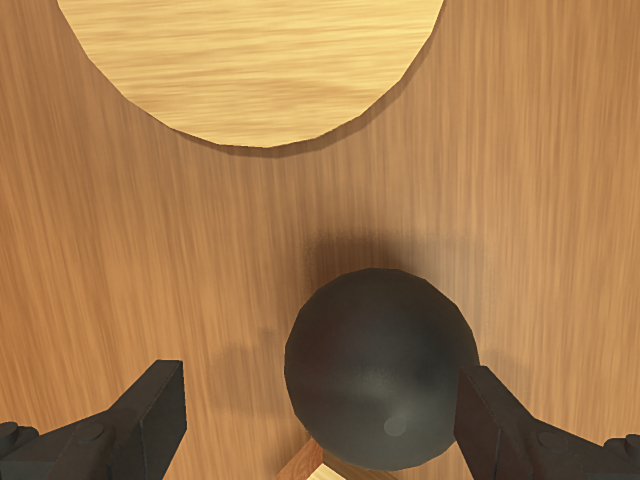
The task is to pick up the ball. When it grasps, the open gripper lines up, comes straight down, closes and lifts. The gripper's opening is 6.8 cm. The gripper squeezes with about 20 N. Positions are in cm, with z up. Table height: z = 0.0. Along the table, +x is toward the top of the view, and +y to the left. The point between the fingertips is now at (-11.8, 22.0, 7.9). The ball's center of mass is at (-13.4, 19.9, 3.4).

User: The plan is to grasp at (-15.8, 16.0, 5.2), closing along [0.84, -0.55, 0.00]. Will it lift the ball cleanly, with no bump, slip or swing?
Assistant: No
